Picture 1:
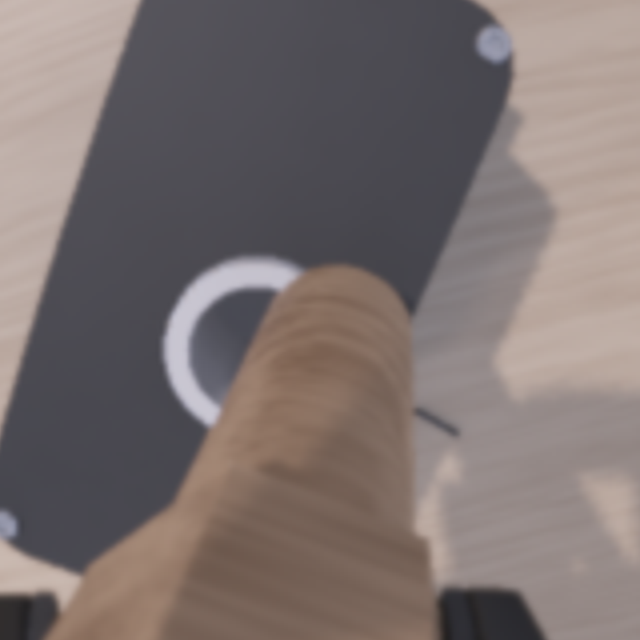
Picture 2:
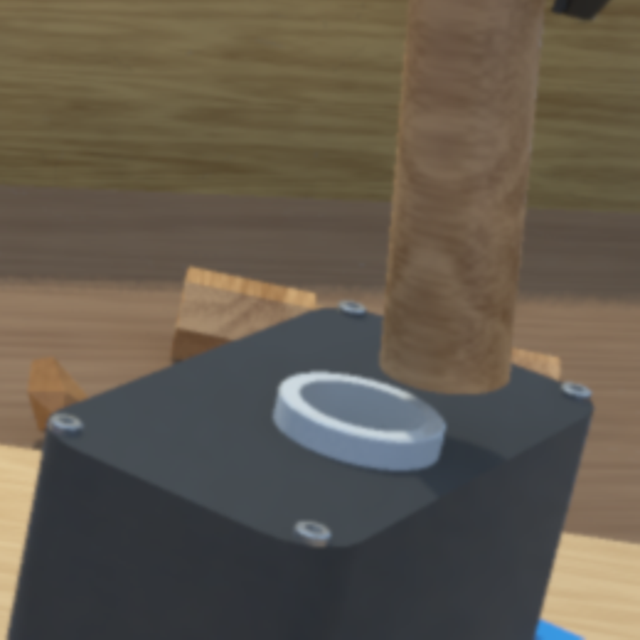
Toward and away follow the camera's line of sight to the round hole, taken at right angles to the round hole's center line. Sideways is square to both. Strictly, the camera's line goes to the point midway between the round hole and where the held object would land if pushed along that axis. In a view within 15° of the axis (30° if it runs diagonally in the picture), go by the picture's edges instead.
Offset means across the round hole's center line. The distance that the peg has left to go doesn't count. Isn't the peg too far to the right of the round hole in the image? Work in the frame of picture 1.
Yes
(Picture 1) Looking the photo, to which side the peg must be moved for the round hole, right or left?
Left
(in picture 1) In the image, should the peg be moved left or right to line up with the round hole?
Left
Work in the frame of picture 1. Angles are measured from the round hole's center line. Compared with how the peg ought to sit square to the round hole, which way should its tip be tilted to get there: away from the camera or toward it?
Away from the camera
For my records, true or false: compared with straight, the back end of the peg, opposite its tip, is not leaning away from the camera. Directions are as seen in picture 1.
False
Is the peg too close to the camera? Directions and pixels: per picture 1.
Yes.
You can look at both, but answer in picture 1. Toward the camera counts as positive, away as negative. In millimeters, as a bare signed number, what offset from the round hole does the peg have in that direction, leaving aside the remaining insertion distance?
4.0
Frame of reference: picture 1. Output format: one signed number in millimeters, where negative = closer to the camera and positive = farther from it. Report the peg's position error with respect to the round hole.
-4.0
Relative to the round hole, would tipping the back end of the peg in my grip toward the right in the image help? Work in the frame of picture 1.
Yes
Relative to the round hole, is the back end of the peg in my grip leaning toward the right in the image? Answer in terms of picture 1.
No
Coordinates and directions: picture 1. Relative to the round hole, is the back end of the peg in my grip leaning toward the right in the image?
No
